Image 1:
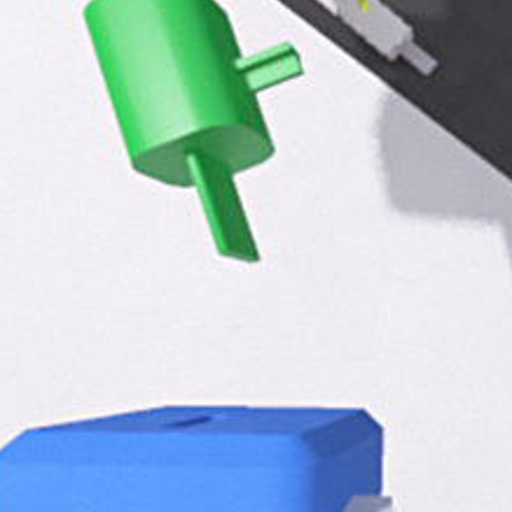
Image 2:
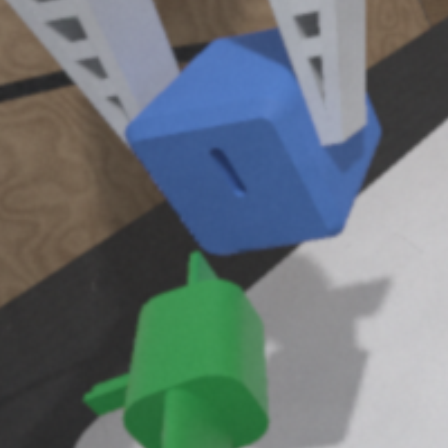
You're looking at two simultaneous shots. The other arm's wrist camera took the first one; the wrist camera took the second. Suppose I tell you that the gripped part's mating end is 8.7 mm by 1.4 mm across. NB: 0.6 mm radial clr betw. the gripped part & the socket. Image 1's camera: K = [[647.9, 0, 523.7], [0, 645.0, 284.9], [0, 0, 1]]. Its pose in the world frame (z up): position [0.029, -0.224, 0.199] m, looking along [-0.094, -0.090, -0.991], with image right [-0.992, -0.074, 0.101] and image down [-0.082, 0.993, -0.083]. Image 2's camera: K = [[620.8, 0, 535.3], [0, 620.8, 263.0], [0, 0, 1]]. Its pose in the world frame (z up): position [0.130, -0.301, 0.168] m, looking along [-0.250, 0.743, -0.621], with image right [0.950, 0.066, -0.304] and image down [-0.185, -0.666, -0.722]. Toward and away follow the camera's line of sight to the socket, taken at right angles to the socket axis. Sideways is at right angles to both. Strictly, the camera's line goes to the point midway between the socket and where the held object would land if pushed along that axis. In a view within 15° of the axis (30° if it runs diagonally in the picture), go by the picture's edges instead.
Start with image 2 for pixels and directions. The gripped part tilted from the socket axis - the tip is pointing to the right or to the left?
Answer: left
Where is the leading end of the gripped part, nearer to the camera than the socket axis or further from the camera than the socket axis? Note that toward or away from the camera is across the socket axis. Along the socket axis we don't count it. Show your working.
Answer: Image 2: tip at (207, 272), socket at (228, 172)
Image 1: tip at (241, 258), socket at (197, 421)
Let g be the gap along the axis, d the offset away from image 2's camera, and s the offset to the right in image 2
s ≈ 5.5 mm
In image 2 it looks 15.2 mm out along the axis: 0.66 g + 0.75 d - 0.03 s = 15.2
In image 1 it looks 18.5 mm out along the axis: 0.99 g + 0.02 d + 0.11 s = 18.5
Solving: g = 18.0 mm, d = 4.7 mm
So: further
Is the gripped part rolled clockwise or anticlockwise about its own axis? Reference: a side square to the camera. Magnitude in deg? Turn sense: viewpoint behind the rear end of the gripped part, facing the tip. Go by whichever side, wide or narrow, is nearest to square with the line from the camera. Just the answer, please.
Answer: anticlockwise, 28°
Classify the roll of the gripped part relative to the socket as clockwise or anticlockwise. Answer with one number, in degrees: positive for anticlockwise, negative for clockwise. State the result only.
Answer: -2
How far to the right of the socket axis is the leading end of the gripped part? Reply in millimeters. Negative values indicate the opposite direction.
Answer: 5.5
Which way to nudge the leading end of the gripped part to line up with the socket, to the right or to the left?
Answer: left
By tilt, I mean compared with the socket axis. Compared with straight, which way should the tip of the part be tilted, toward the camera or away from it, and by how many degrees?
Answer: Toward the camera, 17°
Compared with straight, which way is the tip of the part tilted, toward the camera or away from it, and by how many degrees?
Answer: Away from the camera, 17°
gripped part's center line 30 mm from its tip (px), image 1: (164, 30)
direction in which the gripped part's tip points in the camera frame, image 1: [0.36, 0.93, -0.11]
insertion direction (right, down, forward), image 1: [-0.01, 1.00, -0.09]
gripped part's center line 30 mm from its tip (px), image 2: (200, 412)
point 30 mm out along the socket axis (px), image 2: (145, 292)
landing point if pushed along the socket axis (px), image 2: (247, 206)
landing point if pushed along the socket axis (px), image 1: (233, 413)
